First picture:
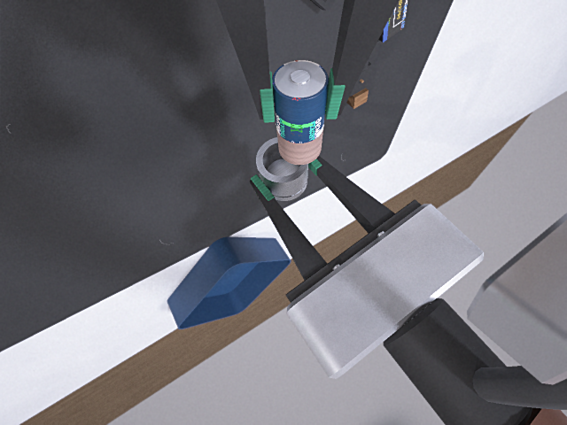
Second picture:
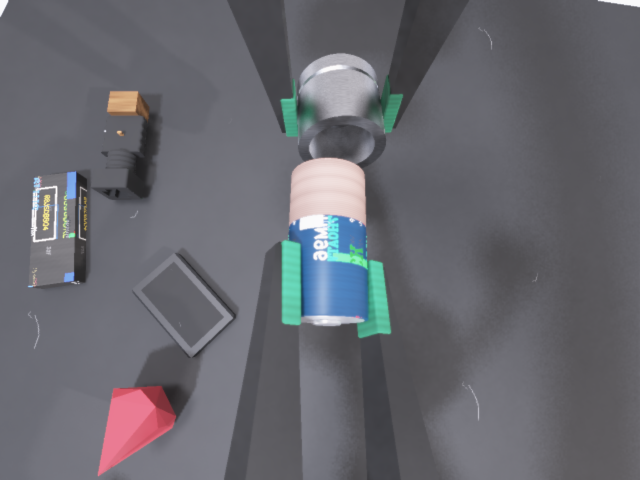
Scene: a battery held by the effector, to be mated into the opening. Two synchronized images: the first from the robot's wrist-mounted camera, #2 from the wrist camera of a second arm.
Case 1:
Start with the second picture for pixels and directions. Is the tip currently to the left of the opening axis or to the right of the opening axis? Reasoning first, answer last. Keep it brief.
Tip at [328, 177], opening at [341, 147]
Gap along the axis ≈ 21.6 mm
Pushed straight in, it lands at [325, 129]
Its miss has a component of 15.3 px to the left
Scale that way ≈ 2.51 px/mm
Offset = 15.3 / 2.51 = 6.1 mm
Final answer: left
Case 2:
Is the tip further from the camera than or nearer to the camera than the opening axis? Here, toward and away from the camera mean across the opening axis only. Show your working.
The second picture: tip at [328, 177], opening at [341, 147]
The first picture: tip at [299, 147], opening at [282, 158]
Let g be the gap along the axis, d the offset away from the second picture's camera, and s the offset to the right in the second picture
s ≈ -6.1 mm
In the second picture it looks 9.6 mm out along the axis: 0.79 g + 0.62 d + 0.02 s = 9.6
In the first picture it looks 11.5 mm across the axis (right is positive): -0.56 d - 0.83 s = 11.5
Solving: g = 21.3 mm, d = -11.5 mm
Final answer: nearer
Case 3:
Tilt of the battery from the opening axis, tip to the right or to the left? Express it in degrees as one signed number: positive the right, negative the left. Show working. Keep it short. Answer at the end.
Tip at [328, 177]
50 mm back along its center line: [326, 320]
If it were straight, that would be at [336, 318]
The difference has a component of 10.5 px to the left
At about 3.28 px/mm, that's 10.5 / 3.28 = 3.2 mm
Its back end leans asin(3.2 / 50) = 4° that way, so its tip points to the right
Final answer: 4
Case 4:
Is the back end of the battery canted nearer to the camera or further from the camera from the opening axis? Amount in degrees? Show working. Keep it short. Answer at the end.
Tip at [328, 177]
50 mm back along its center line: [326, 320]
If it were straight, that would be at [336, 318]
The difference has a component of 2.0 px further from the camera
At about 0.57 px/mm, that's 2.0 / 0.57 = 3.5 mm
Its back end leans asin(3.5 / 50) = 4° that way, so its tip points nearer to the camera
Final answer: further, 4°
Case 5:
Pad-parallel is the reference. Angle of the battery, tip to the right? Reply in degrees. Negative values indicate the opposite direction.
-2
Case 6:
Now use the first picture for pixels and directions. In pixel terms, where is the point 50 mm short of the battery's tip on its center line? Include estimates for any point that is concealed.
[300, 78]
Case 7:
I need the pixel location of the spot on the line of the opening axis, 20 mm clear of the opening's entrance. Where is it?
[280, 142]
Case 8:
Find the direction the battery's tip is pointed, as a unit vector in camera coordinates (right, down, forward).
[0.05, 0.43, 0.90]
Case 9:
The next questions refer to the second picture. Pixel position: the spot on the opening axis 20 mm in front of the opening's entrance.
[345, 189]
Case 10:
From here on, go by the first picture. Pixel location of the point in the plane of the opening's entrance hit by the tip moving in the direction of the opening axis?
[299, 165]
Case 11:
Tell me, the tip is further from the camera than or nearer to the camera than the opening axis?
nearer
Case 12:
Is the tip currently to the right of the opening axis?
yes
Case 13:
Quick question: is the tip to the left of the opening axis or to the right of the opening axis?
right
